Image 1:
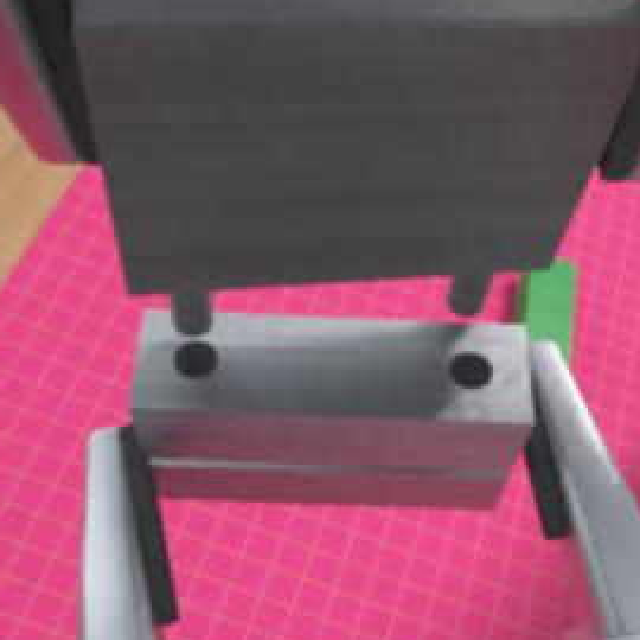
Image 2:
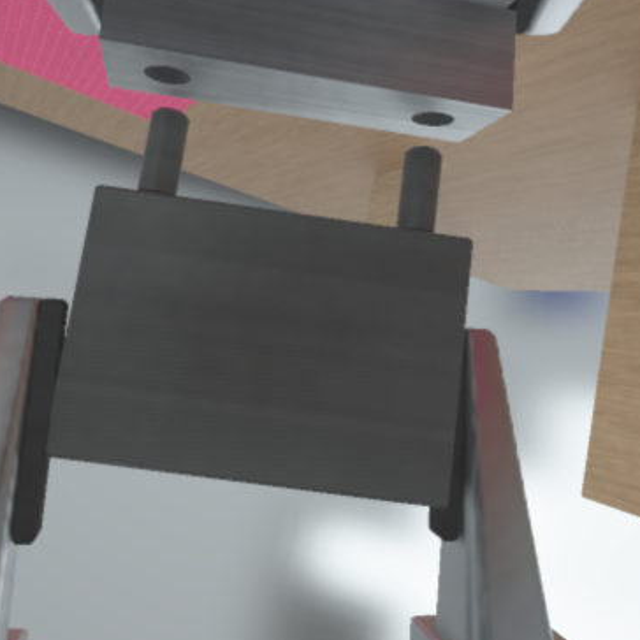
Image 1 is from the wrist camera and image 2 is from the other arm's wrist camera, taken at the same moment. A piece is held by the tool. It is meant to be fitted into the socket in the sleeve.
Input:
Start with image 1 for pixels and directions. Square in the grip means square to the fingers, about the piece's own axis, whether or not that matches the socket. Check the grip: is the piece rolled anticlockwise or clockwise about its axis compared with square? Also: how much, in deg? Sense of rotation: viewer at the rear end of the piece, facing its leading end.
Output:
10° anticlockwise

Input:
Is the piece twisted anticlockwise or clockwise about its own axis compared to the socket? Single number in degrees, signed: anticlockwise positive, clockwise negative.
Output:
10

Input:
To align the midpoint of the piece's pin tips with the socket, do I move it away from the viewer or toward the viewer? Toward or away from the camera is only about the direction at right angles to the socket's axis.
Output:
toward

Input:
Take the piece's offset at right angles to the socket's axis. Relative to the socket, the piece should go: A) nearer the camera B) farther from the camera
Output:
A

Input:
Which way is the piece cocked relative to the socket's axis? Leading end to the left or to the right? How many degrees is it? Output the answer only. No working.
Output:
3° left

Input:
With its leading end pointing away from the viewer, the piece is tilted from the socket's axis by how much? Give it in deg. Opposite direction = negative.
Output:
0

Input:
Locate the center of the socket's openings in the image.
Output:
(334, 364)

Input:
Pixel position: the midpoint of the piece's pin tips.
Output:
(332, 313)

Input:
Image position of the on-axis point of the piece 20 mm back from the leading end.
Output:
(348, 180)

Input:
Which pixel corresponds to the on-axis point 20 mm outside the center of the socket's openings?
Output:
(339, 240)

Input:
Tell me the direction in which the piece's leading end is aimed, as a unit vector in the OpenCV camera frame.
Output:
[-0.10, 0.49, 0.87]

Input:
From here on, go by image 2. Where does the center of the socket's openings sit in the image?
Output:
(306, 98)

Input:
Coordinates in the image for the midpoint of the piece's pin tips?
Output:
(298, 131)

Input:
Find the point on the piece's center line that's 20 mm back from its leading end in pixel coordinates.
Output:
(274, 299)

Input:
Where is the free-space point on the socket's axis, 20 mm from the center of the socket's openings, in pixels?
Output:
(289, 278)

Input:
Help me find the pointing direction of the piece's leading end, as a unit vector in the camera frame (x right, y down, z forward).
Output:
[0.13, -0.98, 0.17]

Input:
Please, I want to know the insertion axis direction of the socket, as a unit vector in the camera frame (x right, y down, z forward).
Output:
[0.09, -0.98, 0.15]

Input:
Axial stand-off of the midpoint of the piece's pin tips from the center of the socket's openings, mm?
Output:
2.2 mm

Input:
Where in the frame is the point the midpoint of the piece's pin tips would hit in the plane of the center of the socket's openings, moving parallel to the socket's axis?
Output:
(300, 113)

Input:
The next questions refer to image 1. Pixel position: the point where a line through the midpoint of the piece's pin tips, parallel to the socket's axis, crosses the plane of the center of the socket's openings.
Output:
(331, 325)

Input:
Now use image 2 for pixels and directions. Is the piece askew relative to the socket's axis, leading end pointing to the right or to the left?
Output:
right

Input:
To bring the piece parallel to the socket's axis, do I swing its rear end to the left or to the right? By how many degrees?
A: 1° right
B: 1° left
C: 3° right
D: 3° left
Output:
C
